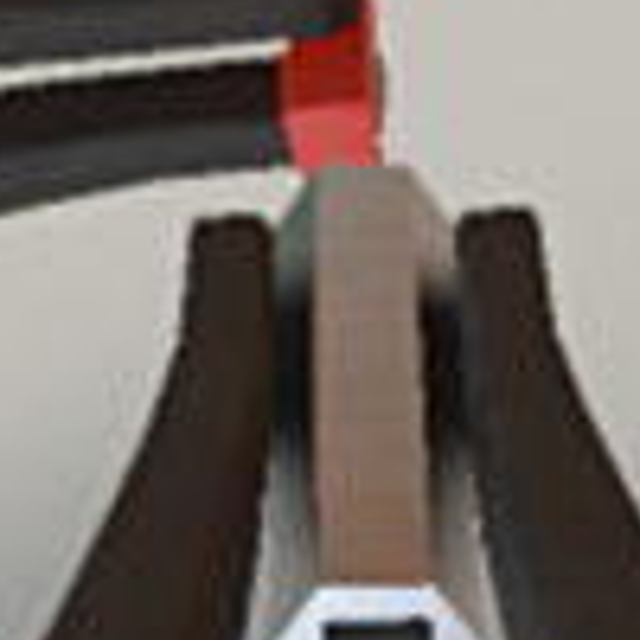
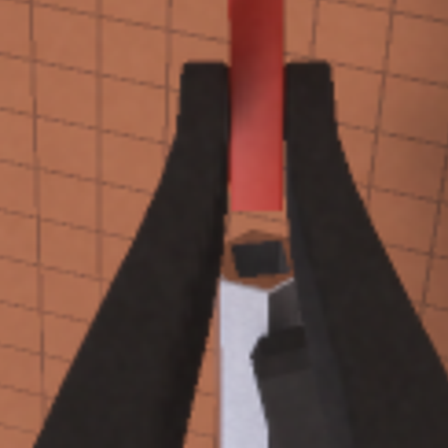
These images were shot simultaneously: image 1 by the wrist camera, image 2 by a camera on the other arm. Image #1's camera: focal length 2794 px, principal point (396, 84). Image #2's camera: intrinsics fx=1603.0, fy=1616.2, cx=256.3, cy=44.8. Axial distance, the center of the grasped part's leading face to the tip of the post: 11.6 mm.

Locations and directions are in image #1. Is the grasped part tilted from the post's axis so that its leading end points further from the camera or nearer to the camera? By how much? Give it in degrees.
0°
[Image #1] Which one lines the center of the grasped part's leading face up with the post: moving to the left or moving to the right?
Left
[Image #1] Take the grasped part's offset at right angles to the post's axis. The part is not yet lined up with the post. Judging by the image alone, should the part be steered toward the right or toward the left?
Toward the left
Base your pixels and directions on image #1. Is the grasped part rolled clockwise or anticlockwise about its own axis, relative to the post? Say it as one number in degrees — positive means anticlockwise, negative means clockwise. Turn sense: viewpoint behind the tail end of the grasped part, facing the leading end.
-9
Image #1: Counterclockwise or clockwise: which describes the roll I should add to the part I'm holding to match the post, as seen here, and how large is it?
Counterclockwise, 9°.
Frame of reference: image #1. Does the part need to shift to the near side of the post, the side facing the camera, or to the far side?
far
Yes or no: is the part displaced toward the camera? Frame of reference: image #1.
Yes
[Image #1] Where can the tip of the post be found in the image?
(334, 141)
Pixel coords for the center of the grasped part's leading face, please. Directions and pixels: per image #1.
(363, 225)
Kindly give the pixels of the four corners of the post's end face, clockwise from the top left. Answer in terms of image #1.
(284, 113), (368, 99), (384, 168), (301, 181)
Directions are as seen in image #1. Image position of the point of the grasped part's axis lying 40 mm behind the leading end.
(376, 630)
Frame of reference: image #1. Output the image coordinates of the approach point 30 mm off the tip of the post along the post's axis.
(339, 403)
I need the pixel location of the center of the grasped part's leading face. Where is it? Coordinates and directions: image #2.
(260, 258)
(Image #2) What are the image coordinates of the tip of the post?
(256, 195)
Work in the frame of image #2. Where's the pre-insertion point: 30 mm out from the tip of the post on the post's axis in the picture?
(256, 377)
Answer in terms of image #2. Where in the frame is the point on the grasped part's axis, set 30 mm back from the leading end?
(259, 429)
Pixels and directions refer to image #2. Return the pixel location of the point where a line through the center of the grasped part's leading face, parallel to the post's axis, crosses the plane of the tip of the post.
(260, 185)
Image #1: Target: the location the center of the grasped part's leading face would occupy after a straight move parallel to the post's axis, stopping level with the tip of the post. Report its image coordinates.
(360, 132)
